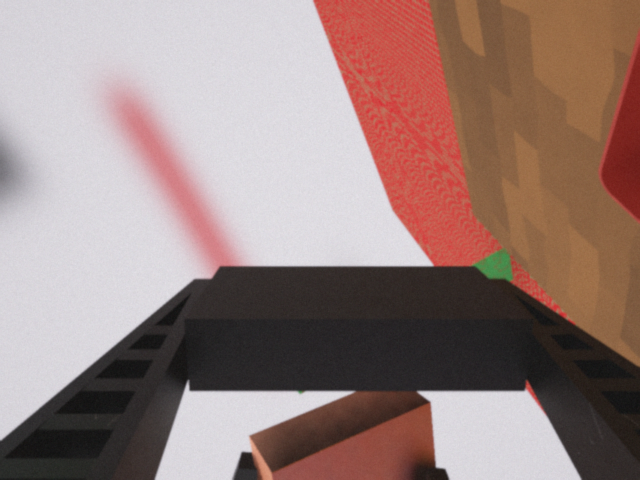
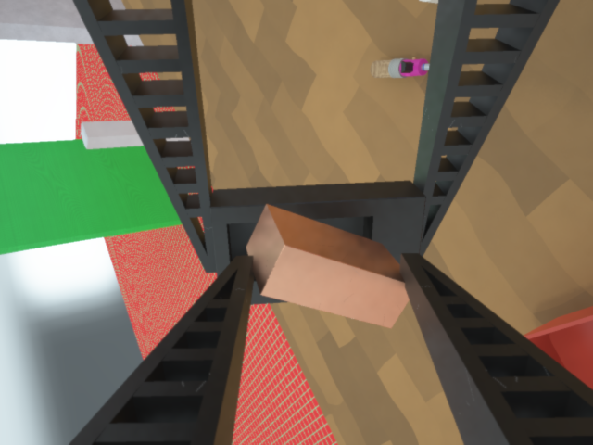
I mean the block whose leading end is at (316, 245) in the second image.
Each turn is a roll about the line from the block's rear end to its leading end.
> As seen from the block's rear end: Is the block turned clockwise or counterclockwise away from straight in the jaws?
Clockwise
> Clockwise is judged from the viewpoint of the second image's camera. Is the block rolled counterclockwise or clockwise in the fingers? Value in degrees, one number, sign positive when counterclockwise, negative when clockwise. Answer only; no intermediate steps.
-27
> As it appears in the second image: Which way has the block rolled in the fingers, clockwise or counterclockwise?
Clockwise
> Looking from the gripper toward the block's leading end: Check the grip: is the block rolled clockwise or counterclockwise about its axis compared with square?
Clockwise
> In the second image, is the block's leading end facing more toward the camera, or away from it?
Away
